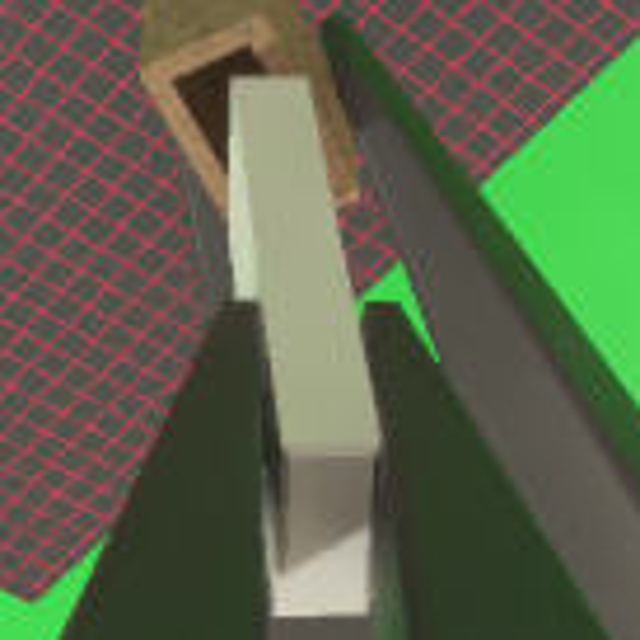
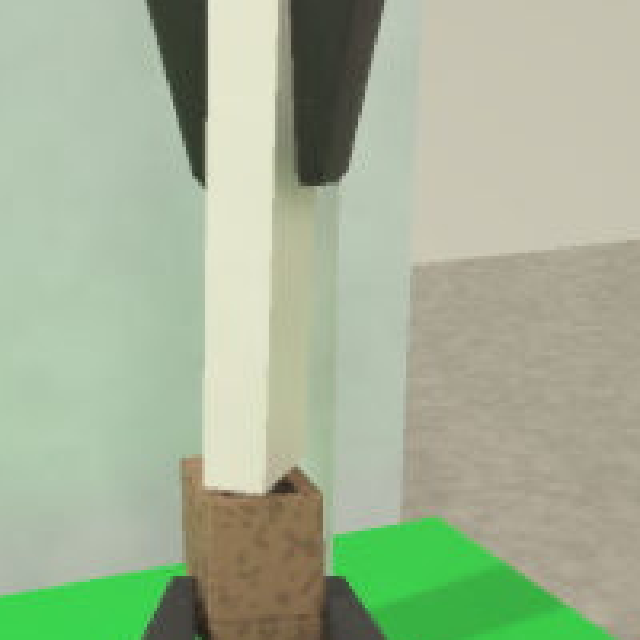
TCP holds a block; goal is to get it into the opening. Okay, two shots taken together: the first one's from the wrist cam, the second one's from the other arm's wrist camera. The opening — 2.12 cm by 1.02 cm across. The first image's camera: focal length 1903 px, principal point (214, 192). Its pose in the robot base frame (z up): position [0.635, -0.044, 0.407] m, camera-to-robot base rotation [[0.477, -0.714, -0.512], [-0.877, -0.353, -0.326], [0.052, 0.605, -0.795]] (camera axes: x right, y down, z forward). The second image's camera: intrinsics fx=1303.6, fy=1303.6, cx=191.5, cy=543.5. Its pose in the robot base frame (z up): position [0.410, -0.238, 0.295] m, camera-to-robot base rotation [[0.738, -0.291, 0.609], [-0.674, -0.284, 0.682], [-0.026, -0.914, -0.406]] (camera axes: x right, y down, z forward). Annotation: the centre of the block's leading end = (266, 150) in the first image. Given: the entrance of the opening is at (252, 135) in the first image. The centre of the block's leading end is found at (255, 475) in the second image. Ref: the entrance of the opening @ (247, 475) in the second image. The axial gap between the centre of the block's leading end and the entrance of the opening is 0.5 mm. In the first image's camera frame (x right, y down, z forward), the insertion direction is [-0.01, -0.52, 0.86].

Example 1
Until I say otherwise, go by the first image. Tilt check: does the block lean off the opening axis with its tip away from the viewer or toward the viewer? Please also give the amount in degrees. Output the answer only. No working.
1.3° toward
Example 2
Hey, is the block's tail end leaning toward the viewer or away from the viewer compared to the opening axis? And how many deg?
1.3° away
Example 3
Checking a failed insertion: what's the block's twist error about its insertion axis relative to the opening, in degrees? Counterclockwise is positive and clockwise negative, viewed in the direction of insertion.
-28.3°
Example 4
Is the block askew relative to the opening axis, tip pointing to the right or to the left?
left
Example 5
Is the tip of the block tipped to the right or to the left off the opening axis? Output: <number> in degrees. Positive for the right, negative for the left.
-3.0
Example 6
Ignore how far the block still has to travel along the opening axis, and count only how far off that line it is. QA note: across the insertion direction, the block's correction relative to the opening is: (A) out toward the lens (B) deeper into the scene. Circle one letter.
A
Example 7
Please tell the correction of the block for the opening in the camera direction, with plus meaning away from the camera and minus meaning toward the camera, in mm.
-2 mm
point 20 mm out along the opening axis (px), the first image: (256, 228)
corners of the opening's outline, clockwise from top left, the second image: (200, 460), (269, 456), (300, 492), (224, 498)
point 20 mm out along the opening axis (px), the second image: (244, 332)
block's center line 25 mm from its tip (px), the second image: (260, 293)
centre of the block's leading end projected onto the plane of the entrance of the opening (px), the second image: (255, 479)
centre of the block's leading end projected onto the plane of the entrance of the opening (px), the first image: (266, 148)
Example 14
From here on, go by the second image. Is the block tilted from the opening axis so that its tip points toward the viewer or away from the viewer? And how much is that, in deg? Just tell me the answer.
2.0° away
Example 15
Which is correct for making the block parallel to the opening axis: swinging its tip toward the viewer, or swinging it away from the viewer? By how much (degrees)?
2.0° toward
